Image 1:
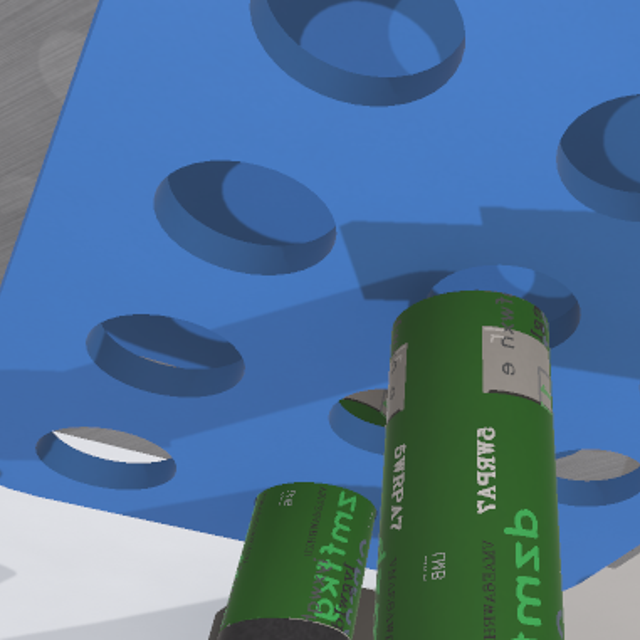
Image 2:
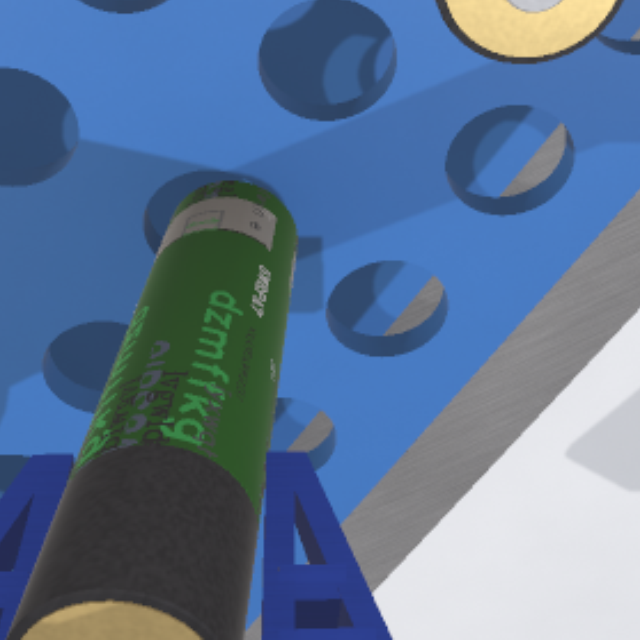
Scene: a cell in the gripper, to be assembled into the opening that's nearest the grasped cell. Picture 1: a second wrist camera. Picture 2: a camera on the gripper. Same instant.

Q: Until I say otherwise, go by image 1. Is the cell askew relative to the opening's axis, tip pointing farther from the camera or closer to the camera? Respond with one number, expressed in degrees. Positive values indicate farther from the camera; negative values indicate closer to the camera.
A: -5
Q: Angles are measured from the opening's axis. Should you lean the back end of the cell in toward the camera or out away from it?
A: toward
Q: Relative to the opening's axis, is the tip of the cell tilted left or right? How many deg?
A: Left, 6°
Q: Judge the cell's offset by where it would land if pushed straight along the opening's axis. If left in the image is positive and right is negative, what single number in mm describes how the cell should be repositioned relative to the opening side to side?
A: -4.1 mm
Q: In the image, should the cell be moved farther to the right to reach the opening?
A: Yes
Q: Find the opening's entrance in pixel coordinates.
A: (503, 313)
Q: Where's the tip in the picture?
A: (471, 328)
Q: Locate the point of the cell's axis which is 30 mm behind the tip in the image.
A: (470, 554)
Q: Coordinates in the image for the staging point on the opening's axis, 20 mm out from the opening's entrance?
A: (489, 444)
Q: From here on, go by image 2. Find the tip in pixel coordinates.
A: (233, 237)
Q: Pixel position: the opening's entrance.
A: (209, 224)
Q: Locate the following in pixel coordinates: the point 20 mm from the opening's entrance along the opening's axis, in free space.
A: (199, 313)
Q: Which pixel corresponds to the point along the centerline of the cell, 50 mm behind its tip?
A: (166, 495)
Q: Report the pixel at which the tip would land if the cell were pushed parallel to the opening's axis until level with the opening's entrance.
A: (234, 226)
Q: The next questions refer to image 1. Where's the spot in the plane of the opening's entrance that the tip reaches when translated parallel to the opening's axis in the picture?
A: (473, 311)
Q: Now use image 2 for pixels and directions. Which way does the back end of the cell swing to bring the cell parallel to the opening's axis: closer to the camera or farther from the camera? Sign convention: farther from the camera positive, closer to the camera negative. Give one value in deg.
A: 6
